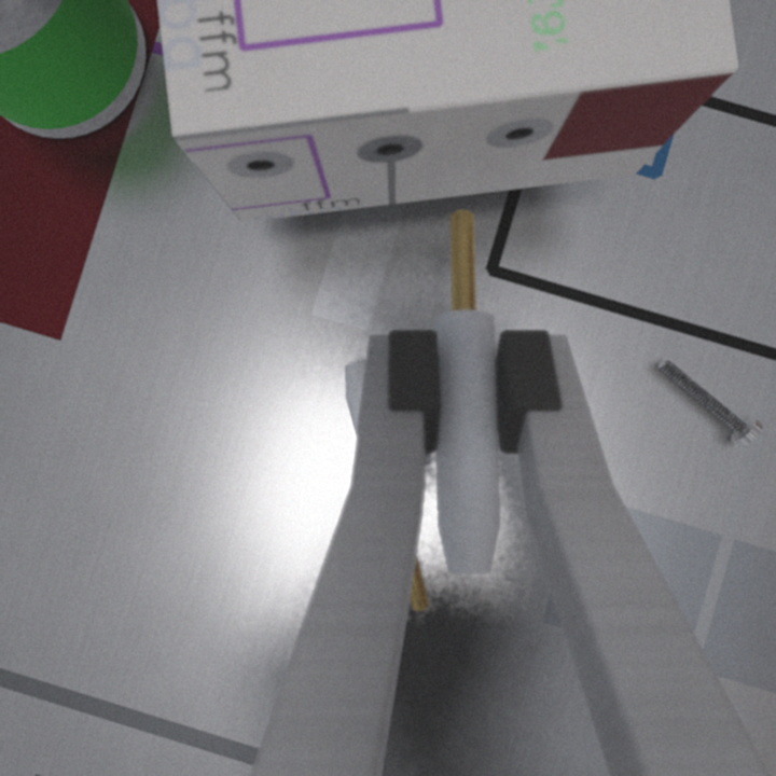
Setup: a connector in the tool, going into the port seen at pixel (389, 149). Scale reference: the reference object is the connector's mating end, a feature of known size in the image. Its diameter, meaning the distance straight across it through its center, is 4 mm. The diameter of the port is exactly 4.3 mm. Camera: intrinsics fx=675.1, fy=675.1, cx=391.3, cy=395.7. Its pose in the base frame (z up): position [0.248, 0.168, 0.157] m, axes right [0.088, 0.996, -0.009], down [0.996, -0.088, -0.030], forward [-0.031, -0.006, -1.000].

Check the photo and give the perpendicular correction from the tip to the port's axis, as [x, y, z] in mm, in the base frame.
[0.3, -10.7, 8.3]

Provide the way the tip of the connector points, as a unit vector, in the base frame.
[-0.98, 0.09, -0.15]

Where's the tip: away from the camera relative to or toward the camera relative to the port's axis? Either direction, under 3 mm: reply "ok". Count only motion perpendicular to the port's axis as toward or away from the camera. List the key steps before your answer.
Tip at (462, 213), port at (389, 149)
Gap along the axis ≈ 8.7 mm
Pushed straight in, it lands at (455, 161)
Its miss has a component of 21.8 px away from the camera
Scale that way ≈ 2.39 px/mm
Offset = 21.8 / 2.39 = 9.1 mm
=> Away

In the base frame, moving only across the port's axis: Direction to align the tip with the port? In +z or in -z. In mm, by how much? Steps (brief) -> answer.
Move right ≈ -10.0 mm, along [-0.03, 1.00, 0.09]
Move away from the camera ≈ -9.1 mm, along [0.00, 0.09, -1.00]
z: -10.0 × 0.09 + -9.1 × -1.0 = 8.2 mm
=> +z, 8.2 mm

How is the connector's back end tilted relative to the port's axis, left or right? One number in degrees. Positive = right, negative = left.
-6

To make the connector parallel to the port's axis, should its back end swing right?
Yes

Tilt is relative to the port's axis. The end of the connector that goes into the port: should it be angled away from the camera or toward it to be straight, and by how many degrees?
Toward the camera, 9°

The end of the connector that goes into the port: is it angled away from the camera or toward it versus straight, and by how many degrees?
Away from the camera, 9°

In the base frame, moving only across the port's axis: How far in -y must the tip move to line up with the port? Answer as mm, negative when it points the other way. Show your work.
Move right ≈ -10.0 mm, along [-0.03, 1.00, 0.09]
Move away from the camera ≈ -9.1 mm, along [0.00, 0.09, -1.00]
y: -10.0 × 1.0 + -9.1 × 0.09 = -10.8 mm
=> 10.8
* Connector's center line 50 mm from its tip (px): (468, 524)
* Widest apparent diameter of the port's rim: 28 px
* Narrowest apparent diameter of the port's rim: 11 px
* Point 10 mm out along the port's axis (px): (397, 214)
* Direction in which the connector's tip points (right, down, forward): [0.00, -0.98, 0.18]
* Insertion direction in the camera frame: [-0.12, -0.99, 0.03]
